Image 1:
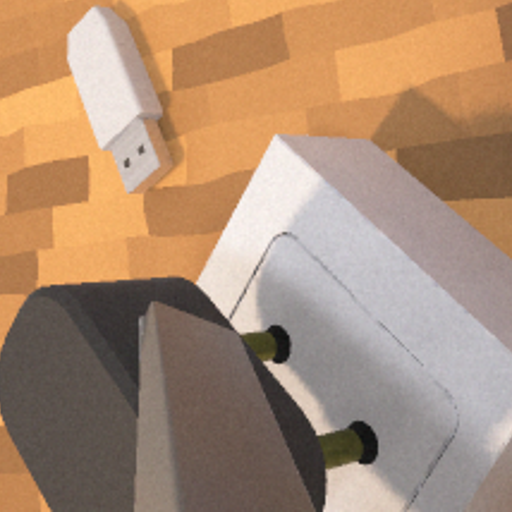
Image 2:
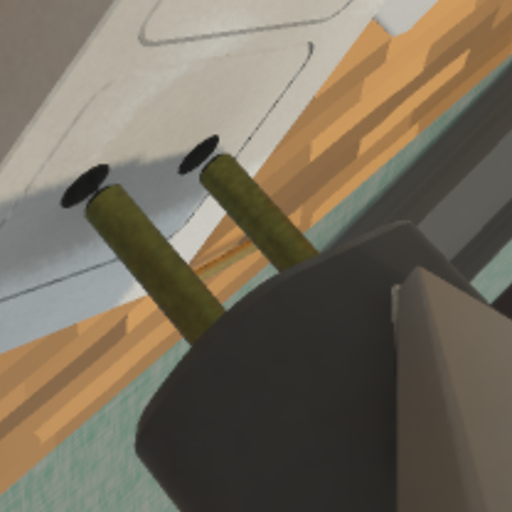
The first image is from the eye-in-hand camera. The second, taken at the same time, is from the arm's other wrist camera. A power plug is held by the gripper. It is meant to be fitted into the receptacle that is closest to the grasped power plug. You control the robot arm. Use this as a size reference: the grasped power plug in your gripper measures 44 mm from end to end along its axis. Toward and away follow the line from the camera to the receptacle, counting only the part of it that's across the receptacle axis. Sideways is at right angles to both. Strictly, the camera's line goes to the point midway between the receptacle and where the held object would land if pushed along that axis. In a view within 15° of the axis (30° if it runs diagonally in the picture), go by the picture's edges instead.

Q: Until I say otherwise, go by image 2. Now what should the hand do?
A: It's lined up and straight, so slide it straight in.
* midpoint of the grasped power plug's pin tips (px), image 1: (307, 392)
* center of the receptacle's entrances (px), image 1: (317, 391)
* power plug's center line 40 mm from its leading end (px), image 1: (99, 434)
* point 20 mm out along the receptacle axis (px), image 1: (225, 410)
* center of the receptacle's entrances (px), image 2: (145, 169)
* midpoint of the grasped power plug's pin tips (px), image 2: (159, 180)
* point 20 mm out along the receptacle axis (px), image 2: (274, 319)
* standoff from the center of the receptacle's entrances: 1.8 mm
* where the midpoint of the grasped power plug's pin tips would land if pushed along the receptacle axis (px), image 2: (148, 167)
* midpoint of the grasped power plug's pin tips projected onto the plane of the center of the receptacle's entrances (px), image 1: (315, 391)
